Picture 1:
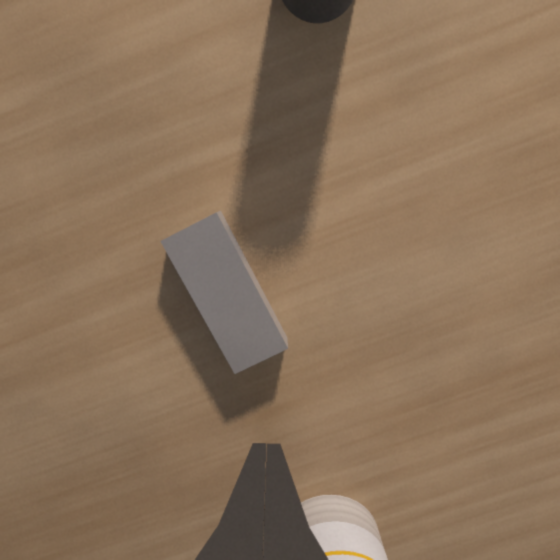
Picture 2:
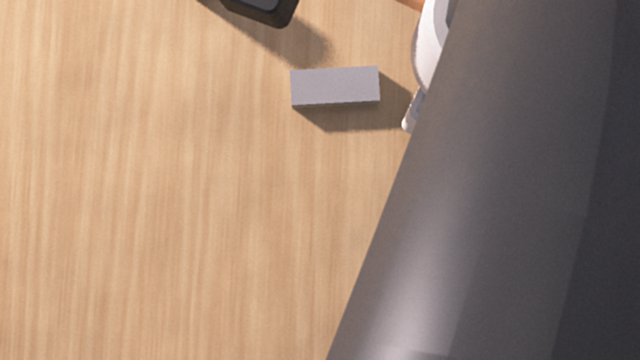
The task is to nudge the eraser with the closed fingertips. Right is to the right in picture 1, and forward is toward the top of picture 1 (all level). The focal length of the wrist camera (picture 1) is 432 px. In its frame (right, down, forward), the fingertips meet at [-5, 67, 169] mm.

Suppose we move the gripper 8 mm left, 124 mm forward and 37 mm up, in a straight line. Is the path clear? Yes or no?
Yes

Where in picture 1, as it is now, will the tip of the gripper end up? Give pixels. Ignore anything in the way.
[228, 92]

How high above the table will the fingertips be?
44 mm
